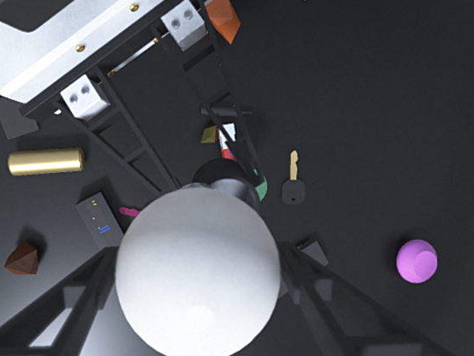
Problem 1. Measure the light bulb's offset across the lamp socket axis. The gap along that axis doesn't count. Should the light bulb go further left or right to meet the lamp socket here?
right
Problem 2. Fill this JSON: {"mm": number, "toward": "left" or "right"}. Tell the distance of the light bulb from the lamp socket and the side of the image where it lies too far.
{"mm": 14.1, "toward": "left"}
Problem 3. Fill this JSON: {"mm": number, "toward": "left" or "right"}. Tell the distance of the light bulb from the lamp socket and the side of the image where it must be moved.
{"mm": 14.1, "toward": "right"}
